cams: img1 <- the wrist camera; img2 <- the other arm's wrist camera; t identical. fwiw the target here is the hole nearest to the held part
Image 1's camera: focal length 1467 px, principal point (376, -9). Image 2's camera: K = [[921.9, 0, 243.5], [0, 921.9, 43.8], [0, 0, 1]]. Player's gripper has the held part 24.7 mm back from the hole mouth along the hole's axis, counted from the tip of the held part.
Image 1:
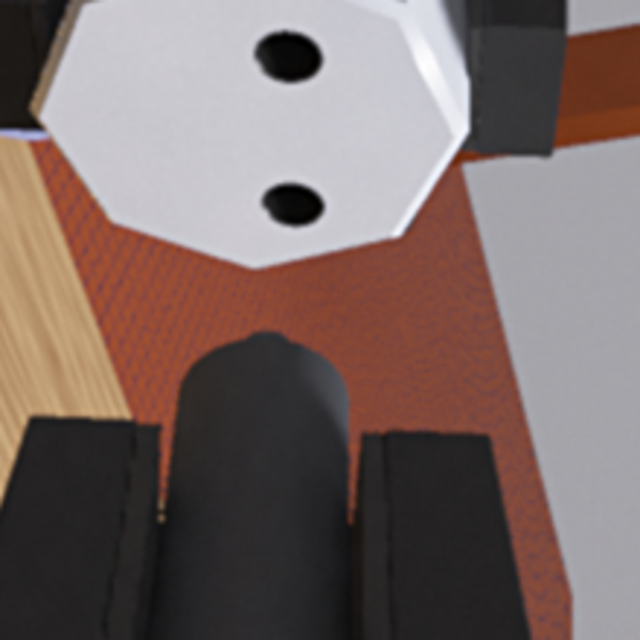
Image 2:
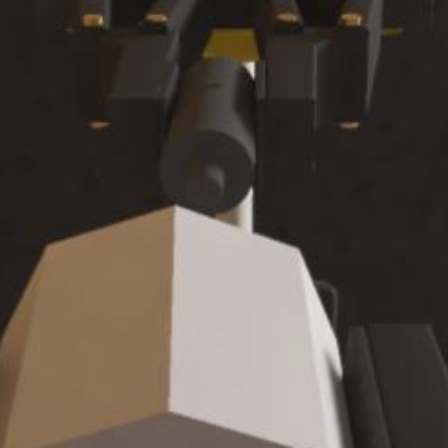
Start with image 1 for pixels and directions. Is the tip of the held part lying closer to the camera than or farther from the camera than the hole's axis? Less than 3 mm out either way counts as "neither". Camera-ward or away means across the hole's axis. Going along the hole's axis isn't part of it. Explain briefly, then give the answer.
Tip at (266, 352), hole at (292, 205)
Gap along the axis ≈ 24.7 mm
Pushed straight in, it lands at (291, 179)
Its miss has a component of 25.4 px closer to the camera
Scale that way ≈ 6.05 px/mm
Offset = 25.4 / 6.05 = 4.2 mm
Answer: closer

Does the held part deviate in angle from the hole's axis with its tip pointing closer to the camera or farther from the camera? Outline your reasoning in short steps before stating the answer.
If it were straight, the held part would be seen about 52° from end-on
It's seen about 42° from end-on
Its back end leans 52 - 42 = 10° closer to the camera, so its tip points farther from the camera
Answer: farther

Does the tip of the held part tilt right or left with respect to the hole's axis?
left
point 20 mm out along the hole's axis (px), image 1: (273, 342)
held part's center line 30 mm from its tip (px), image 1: (251, 598)
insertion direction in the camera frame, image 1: [0.06, -0.61, 0.79]
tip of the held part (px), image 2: (204, 191)
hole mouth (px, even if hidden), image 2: (207, 271)
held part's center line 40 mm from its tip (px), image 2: (216, 106)
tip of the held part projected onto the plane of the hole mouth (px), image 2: (206, 293)
